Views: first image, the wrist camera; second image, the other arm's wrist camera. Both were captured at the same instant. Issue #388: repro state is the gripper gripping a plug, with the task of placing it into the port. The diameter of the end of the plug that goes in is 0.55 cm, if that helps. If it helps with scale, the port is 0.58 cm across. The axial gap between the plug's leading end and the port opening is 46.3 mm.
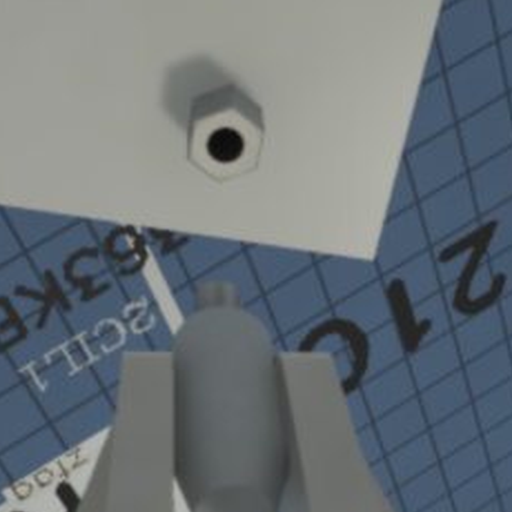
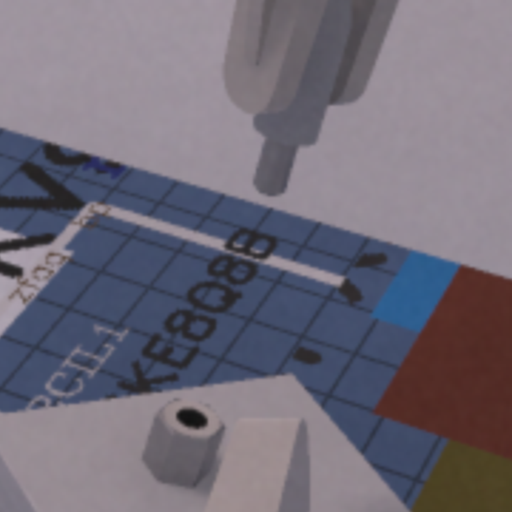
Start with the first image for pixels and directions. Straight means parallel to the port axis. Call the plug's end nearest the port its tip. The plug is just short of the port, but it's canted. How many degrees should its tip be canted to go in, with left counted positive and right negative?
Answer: -2°
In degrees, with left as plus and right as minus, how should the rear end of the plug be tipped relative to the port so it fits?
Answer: +2°
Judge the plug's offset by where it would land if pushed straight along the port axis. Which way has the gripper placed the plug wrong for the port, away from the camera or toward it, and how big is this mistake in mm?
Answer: Away from the camera, 1.7 mm.
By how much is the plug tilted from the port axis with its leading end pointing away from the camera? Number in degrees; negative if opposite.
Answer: -2
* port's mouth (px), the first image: (225, 145)
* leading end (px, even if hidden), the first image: (217, 298)
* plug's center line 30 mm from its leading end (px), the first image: (230, 462)
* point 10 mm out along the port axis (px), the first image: (226, 169)
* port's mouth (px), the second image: (192, 418)
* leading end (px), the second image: (268, 190)
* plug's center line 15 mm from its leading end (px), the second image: (291, 107)
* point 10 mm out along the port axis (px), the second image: (207, 374)
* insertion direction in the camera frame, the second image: [-0.34, 0.81, 0.48]
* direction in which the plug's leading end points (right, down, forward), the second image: [-0.30, 0.82, 0.49]
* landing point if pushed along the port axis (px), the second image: (192, 410)
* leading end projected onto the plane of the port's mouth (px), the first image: (214, 156)
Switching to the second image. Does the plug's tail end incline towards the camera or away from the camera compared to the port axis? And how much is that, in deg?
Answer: 0°
